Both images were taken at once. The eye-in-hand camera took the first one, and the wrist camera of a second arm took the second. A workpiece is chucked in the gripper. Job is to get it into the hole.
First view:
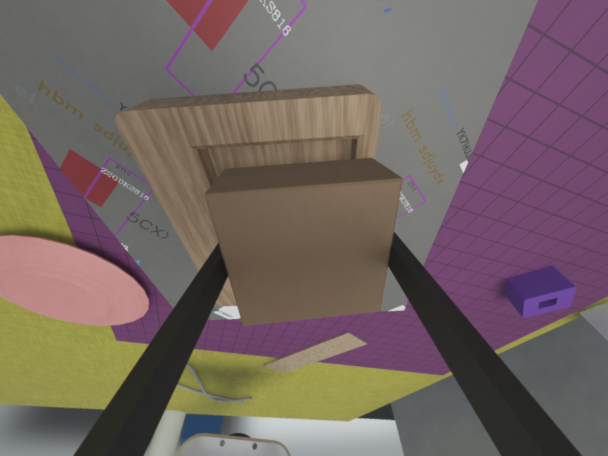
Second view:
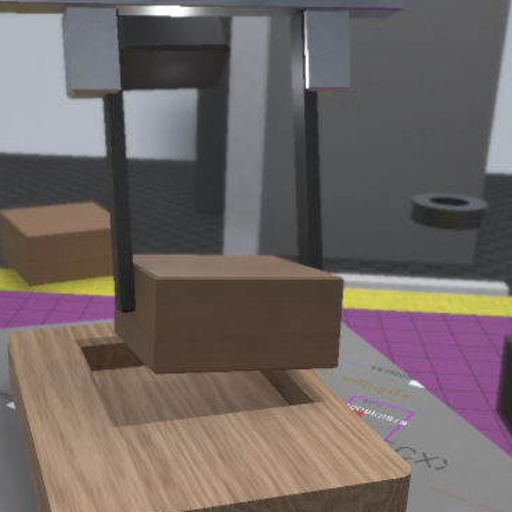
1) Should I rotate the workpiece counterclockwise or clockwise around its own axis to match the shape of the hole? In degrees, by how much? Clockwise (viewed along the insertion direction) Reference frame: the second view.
1° counterclockwise

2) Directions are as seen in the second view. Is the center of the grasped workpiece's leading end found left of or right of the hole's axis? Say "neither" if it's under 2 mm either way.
right

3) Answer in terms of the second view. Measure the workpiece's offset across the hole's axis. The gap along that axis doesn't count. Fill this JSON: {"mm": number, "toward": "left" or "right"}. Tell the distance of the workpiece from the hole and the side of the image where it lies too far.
{"mm": 9, "toward": "right"}

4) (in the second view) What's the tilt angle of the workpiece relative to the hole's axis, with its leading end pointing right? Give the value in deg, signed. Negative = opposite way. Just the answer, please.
-1

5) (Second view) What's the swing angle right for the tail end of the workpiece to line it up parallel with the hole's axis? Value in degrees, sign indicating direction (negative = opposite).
-1

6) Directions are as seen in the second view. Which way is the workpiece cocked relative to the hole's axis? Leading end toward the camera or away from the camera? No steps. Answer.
toward

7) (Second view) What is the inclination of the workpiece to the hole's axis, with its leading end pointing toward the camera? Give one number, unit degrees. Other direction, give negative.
11
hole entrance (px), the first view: (285, 211)
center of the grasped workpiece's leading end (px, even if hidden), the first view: (303, 226)
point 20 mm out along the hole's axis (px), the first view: (283, 240)
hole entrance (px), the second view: (190, 368)
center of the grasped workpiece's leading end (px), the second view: (218, 350)
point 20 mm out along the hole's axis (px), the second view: (191, 312)
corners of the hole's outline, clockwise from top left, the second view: (80, 341), (246, 325), (317, 399), (117, 423)
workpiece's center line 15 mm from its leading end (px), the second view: (220, 305)
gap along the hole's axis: 7 mm
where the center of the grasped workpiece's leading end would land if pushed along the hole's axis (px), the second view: (217, 370)
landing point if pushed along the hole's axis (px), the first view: (303, 216)

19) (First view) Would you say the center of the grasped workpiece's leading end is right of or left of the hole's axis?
right

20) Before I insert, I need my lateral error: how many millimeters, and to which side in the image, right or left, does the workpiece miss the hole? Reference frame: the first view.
9 mm, right
